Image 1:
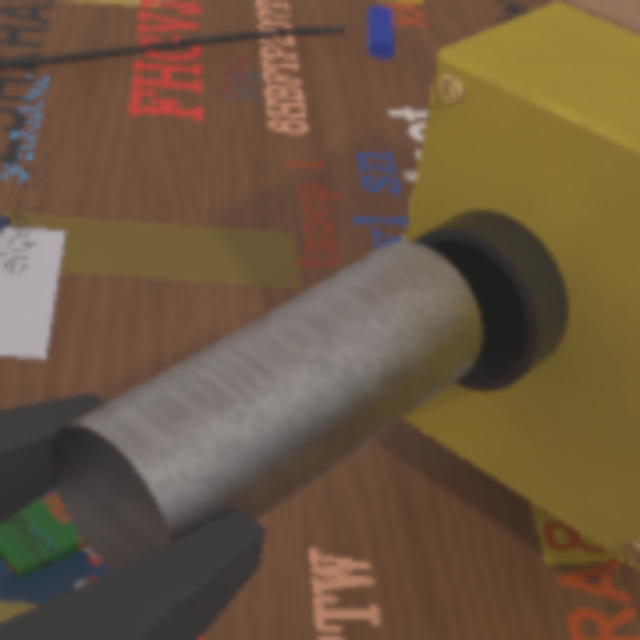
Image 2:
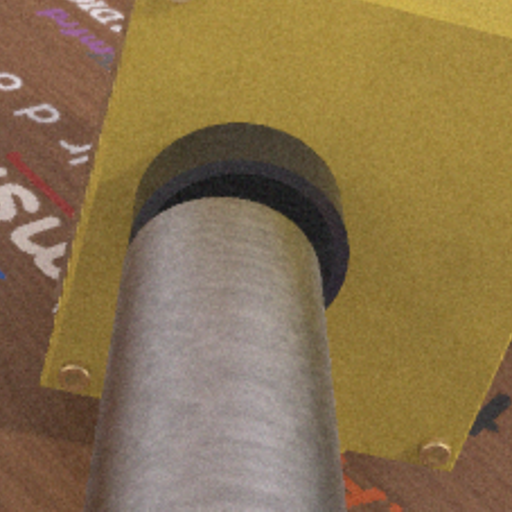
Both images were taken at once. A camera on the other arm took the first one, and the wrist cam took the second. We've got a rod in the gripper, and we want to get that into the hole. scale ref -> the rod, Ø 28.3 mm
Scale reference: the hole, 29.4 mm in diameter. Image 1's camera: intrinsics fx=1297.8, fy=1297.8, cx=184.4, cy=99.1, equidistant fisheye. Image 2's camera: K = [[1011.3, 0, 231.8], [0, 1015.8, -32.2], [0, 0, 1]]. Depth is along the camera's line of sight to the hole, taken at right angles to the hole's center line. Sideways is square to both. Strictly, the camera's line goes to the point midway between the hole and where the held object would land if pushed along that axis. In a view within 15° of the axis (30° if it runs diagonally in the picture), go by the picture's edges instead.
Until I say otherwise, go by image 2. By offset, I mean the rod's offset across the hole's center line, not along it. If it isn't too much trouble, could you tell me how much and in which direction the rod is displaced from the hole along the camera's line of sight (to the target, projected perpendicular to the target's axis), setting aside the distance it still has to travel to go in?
4 mm toward the camera
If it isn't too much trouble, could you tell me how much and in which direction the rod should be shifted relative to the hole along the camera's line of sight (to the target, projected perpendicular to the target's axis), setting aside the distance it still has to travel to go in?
4 mm away from the camera
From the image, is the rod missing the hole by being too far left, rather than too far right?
Yes
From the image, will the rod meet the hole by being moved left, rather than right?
No
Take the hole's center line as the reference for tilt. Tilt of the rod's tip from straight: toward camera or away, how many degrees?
Toward, 2°
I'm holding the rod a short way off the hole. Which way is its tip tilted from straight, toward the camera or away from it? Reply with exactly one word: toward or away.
toward
